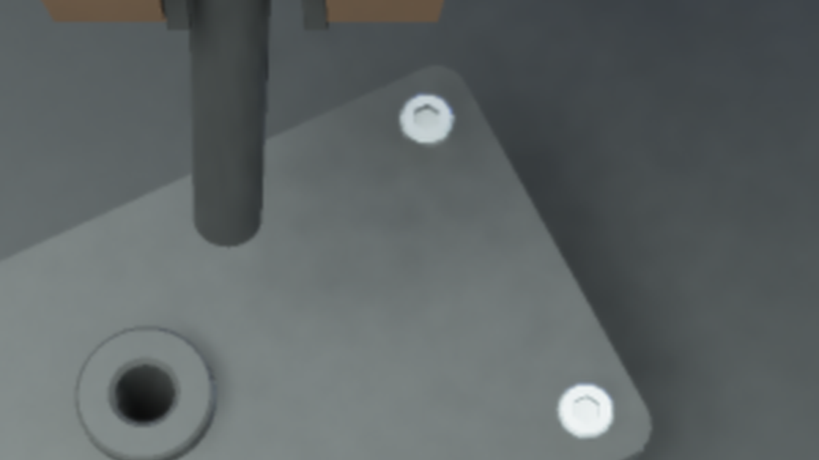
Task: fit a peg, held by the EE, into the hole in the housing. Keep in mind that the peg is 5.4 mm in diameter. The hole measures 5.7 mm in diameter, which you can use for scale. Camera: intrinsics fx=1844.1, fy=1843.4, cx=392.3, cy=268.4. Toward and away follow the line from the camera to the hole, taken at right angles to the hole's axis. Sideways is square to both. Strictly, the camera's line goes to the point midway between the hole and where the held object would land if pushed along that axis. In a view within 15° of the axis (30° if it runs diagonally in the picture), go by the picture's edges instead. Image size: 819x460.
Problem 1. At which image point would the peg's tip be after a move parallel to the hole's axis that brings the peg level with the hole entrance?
(255, 330)
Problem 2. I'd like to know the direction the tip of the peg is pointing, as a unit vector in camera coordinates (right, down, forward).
[-0.08, 0.49, 0.87]
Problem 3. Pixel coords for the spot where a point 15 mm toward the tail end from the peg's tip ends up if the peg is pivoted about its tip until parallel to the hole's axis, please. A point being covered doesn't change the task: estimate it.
(209, 147)
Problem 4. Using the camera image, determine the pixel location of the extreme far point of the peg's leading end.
(215, 192)
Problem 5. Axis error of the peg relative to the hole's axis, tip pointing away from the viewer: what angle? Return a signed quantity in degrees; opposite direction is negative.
-8
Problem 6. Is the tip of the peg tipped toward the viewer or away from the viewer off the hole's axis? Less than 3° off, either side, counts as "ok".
Toward
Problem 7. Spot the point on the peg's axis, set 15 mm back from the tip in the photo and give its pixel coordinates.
(228, 112)
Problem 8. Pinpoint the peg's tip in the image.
(227, 219)
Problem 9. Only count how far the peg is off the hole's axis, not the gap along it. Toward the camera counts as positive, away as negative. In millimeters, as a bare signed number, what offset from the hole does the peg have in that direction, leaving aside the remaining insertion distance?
-1.9
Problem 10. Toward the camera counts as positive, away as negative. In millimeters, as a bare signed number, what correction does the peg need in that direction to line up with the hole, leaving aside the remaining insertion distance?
1.9
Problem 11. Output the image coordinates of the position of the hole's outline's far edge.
(134, 365)
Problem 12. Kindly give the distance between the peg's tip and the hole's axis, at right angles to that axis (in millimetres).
11.9
